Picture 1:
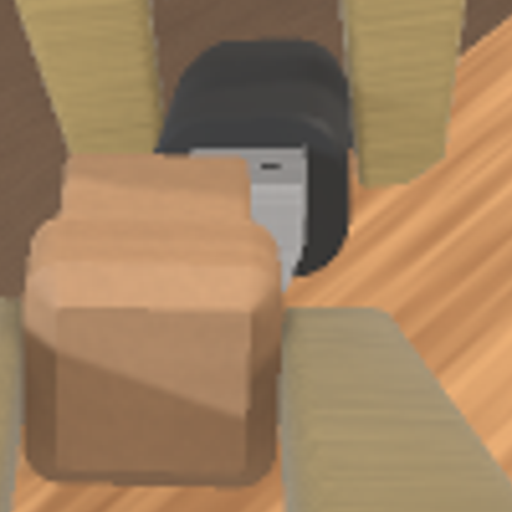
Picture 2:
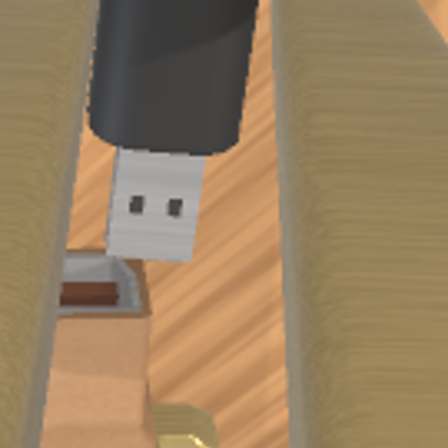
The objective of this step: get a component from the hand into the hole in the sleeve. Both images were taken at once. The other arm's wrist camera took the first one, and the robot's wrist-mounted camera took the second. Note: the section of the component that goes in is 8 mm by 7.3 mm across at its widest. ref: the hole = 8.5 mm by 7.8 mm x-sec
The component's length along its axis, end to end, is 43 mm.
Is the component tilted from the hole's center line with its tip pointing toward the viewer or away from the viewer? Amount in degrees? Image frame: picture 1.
Toward, 7°
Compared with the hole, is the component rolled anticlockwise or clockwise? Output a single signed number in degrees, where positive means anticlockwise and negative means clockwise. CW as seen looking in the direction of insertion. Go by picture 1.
-4
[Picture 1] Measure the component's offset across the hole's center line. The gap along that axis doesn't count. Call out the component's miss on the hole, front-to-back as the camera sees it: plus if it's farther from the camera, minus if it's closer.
+2 mm
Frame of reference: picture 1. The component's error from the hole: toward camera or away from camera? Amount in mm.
Away from camera, 2 mm.
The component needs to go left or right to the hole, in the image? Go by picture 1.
Left
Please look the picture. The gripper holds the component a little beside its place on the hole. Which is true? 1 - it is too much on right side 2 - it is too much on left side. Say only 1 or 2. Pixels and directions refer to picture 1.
1
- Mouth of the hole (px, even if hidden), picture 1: [155, 235]
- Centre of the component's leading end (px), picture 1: [242, 240]
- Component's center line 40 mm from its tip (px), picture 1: [264, 116]
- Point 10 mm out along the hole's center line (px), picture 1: [156, 181]
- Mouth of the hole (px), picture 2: [84, 282]
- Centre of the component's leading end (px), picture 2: [146, 243]
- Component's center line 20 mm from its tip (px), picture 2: [172, 48]
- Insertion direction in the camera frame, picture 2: [-0.08, 0.90, 0.42]
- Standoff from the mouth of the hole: 3 mm
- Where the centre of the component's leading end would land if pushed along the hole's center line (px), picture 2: [144, 272]
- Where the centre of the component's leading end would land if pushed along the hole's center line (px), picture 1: [243, 259]
